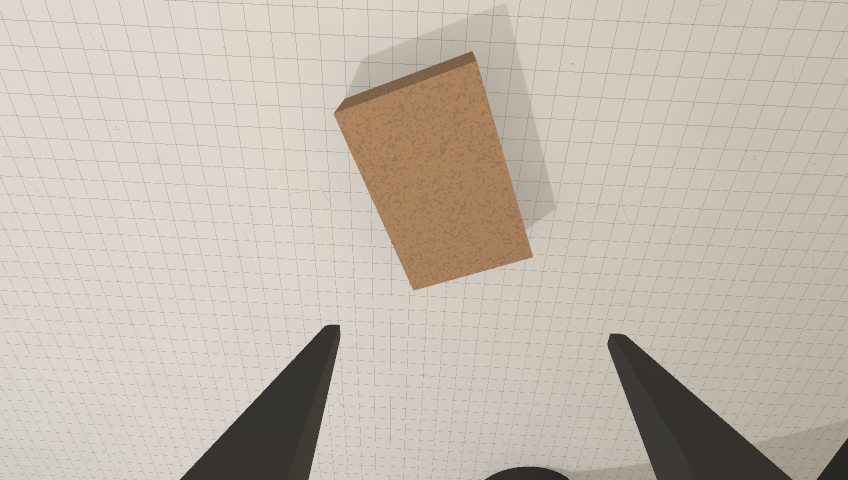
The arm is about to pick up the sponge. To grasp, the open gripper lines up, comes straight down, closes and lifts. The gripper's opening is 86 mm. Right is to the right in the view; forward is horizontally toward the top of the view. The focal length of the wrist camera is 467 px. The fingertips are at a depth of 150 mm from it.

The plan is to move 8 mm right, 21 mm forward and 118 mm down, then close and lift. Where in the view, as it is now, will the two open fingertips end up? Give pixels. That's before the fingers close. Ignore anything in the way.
(393, 148) and (559, 152)

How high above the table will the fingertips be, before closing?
13 mm

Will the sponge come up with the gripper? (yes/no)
no

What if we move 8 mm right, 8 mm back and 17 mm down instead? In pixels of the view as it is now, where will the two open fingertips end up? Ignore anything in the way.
(371, 317) and (610, 324)

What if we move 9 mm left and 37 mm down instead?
(335, 266) and (555, 273)

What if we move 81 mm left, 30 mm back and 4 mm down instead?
(128, 383) and (363, 391)

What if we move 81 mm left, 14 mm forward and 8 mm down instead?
(92, 275) and (356, 284)

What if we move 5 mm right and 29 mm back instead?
(361, 393) and (606, 401)

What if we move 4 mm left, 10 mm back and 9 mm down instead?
(336, 335) and (584, 343)

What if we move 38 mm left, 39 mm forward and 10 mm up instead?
(176, 239) and (504, 248)
